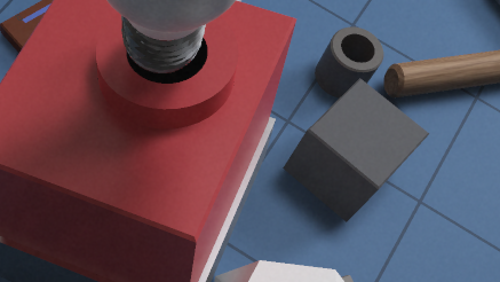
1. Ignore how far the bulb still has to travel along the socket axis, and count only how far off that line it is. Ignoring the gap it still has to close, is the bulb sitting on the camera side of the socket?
Yes
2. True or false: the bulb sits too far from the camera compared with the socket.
False
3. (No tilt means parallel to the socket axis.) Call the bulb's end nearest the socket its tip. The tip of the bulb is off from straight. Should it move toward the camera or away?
toward
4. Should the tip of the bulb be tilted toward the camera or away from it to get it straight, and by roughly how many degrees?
Toward the camera, 21°
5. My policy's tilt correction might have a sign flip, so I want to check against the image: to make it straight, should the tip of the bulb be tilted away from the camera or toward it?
The tip should be tilted toward the camera.
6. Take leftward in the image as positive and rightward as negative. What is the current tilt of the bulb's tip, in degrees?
2°
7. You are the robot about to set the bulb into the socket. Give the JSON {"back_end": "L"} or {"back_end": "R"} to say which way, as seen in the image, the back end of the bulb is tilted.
{"back_end": "R"}
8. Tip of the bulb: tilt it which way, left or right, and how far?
2° to the right
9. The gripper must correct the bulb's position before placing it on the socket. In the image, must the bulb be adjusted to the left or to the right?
To the right
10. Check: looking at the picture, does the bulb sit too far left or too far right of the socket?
Too far left
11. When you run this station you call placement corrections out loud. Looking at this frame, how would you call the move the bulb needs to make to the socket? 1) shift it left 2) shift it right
2
